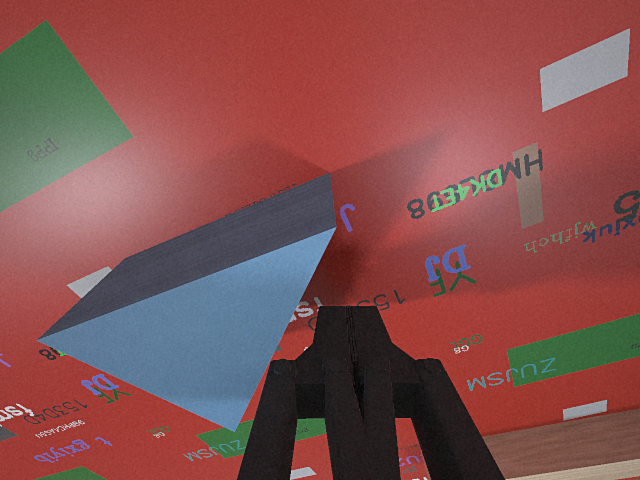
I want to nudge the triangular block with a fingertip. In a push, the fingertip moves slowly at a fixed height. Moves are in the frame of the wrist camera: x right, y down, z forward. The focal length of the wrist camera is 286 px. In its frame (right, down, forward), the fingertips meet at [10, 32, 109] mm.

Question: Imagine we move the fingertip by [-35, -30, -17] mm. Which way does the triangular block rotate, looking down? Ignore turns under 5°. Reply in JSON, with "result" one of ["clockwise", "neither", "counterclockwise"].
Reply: {"result": "counterclockwise"}

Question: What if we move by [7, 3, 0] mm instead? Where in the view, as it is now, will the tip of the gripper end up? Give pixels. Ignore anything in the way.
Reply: [365, 330]

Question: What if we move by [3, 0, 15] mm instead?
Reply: [349, 312]

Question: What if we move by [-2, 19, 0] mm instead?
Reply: [341, 371]

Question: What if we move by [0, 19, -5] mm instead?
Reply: [348, 378]

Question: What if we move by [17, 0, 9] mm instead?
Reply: [385, 316]

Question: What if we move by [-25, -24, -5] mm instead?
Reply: [280, 259]

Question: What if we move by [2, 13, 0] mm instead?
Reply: [353, 356]
